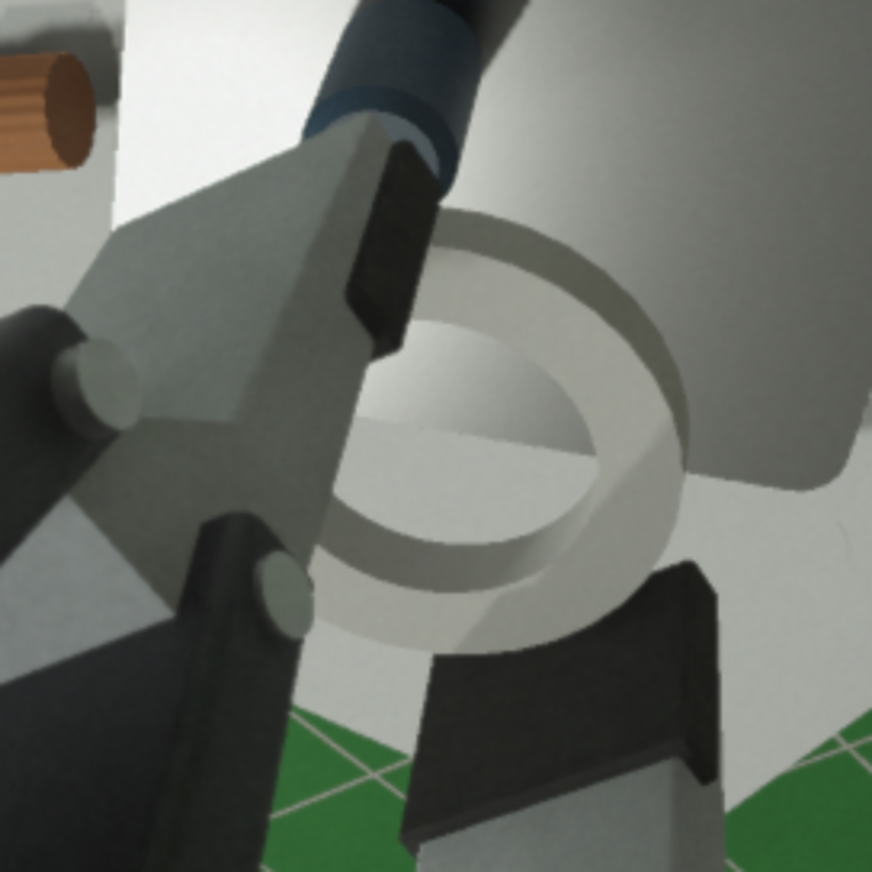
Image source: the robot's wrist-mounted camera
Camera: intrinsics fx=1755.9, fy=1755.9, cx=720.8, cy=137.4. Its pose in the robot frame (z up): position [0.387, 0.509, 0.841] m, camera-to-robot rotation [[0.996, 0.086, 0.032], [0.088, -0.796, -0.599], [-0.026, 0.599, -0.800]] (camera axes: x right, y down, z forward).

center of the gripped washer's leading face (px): (445, 416)
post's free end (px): (376, 164)
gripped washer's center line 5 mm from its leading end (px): (432, 452)
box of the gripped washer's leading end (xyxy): [204, 204, 688, 602]
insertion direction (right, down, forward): [0.00, -0.50, 0.86]
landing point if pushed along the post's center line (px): (501, 153)
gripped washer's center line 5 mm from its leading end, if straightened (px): (437, 454)

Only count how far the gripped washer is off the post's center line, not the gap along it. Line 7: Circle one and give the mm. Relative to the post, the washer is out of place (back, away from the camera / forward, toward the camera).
Forward, toward the camera, 5 mm

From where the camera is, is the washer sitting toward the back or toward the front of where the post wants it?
front

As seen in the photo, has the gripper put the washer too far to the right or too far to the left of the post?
It has put it too far to the right.

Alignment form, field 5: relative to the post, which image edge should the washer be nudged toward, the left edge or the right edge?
Left edge

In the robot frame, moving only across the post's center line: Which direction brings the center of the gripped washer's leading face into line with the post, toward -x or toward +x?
-x

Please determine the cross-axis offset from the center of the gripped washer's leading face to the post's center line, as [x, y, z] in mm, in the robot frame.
[-13.4, -2.6, 0.5]

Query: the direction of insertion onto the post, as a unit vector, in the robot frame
[-0.02, -0.12, -0.99]

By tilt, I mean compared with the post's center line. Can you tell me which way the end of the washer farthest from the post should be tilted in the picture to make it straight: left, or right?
Right

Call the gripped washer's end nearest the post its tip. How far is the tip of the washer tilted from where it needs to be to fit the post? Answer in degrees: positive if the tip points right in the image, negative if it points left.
+5°

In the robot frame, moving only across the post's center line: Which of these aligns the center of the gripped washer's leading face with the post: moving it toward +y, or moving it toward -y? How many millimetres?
3 mm -y

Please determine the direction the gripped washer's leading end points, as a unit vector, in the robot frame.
[0.06, -0.16, -0.99]

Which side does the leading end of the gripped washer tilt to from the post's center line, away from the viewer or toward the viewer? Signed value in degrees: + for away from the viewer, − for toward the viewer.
1
